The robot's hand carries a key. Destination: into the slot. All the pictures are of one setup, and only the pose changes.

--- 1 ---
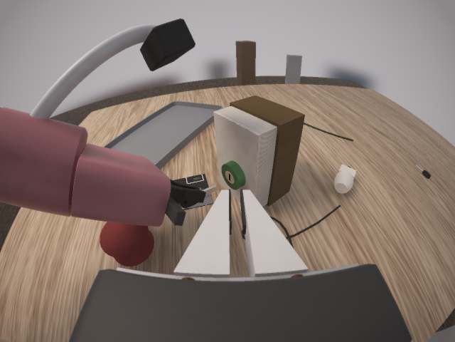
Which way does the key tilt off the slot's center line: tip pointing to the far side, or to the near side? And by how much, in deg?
6 degrees to the far side
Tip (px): (218, 187)

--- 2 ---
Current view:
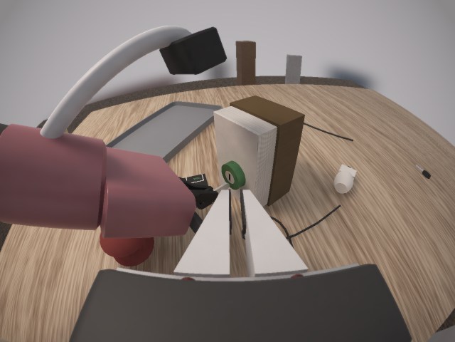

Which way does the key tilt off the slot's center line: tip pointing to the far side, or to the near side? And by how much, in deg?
4 degrees to the far side
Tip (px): (228, 184)

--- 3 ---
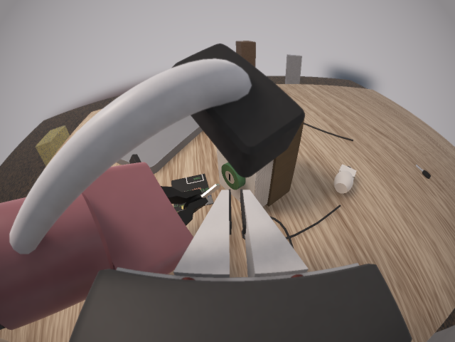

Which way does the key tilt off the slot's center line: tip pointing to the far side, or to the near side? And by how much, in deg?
16 degrees to the near side
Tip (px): (219, 184)

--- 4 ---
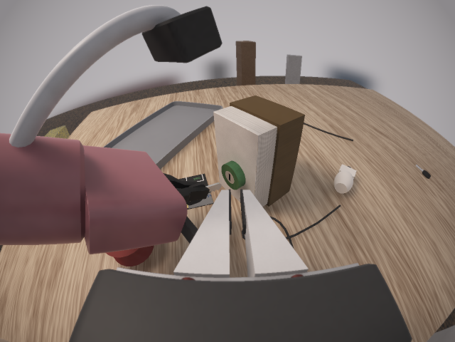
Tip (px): (220, 185)

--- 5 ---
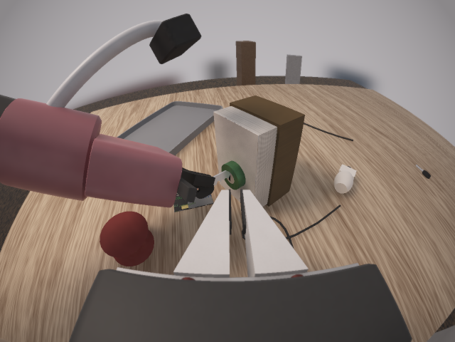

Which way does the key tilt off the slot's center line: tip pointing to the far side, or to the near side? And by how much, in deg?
1 degree to the near side
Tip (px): (229, 173)

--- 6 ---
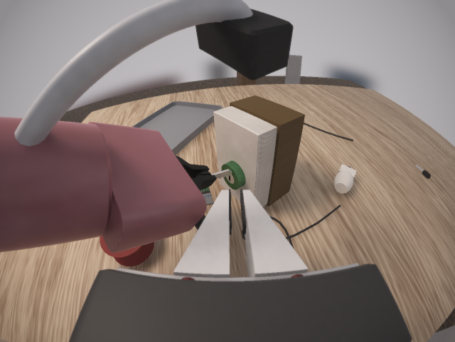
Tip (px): (231, 171)

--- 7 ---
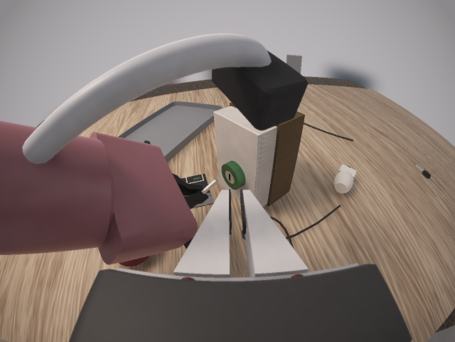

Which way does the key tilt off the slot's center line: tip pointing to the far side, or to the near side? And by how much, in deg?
14 degrees to the near side
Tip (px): (218, 179)
